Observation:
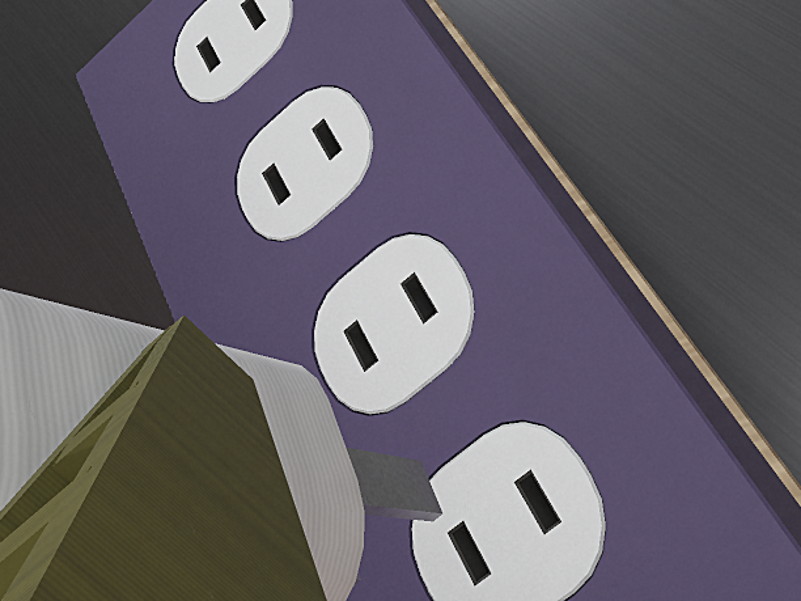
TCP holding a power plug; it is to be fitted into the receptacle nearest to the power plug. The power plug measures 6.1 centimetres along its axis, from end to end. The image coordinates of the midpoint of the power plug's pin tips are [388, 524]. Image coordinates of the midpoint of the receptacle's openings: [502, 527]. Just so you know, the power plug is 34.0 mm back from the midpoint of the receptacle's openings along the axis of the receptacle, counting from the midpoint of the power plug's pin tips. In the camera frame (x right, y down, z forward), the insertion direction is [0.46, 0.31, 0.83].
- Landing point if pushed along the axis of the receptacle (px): [512, 508]
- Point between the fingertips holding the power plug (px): [74, 470]
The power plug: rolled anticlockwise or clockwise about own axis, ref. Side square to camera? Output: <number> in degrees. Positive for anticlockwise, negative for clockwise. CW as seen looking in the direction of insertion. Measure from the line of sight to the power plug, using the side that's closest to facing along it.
+35
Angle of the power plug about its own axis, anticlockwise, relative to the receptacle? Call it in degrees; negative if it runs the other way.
0
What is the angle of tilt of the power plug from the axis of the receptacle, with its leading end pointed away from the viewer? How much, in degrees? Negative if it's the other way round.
-8
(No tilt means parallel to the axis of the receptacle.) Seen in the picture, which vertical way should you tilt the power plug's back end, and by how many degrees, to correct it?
Down, 8°
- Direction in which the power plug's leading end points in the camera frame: [0.60, 0.38, 0.71]
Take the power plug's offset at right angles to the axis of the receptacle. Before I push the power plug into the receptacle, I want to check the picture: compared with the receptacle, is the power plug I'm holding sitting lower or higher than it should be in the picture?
higher
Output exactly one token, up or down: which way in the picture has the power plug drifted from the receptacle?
up
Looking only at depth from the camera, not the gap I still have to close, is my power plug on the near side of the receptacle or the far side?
It's on the near side.
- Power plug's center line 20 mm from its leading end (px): [253, 511]
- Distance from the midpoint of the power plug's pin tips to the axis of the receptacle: 2.9 mm
